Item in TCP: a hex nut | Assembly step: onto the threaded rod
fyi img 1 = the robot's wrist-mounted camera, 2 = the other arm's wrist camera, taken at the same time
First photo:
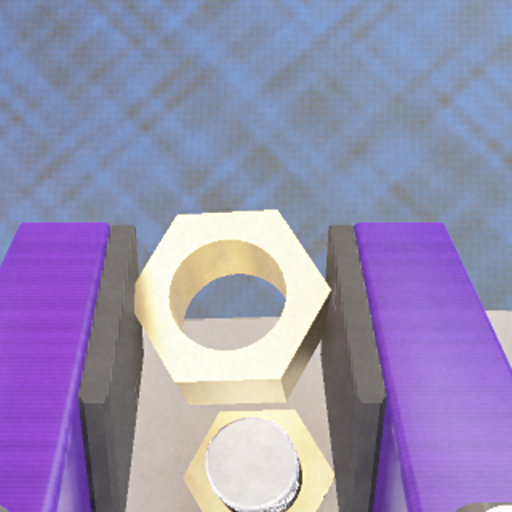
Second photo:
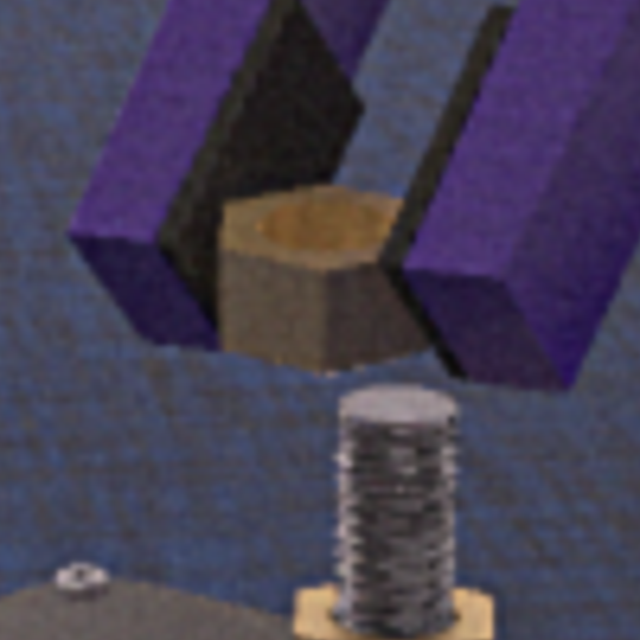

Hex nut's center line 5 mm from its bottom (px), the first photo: [231, 307]
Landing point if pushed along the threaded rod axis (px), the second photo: [324, 446]
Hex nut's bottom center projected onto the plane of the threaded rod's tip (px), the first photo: [243, 344]
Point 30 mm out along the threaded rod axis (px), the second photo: [404, 41]
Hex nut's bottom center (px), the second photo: [326, 329]
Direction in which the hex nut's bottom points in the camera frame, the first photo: [0.11, 0.31, 0.95]
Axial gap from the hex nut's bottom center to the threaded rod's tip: 9.5 mm
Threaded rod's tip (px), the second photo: [398, 403]
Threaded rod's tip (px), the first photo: [251, 462]
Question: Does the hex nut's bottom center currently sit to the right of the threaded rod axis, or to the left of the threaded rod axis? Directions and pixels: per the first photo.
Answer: Left
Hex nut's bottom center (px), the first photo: [237, 324]
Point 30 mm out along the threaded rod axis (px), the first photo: [231, 424]
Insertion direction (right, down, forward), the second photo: [-0.01, 0.99, 0.14]
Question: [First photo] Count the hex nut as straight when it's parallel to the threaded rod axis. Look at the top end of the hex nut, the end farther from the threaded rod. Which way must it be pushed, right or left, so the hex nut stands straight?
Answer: Right
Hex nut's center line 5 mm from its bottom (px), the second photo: [326, 268]
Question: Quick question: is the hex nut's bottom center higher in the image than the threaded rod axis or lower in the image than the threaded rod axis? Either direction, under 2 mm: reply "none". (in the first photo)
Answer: Higher
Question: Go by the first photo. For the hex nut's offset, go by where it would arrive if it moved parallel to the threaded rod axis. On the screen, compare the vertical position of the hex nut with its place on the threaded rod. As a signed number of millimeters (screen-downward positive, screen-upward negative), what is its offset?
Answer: -12.5 mm
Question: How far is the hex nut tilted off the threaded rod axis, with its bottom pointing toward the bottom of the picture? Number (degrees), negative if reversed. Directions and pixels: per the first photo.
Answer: 6
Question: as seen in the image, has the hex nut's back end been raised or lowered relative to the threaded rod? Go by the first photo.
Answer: it's been raised.
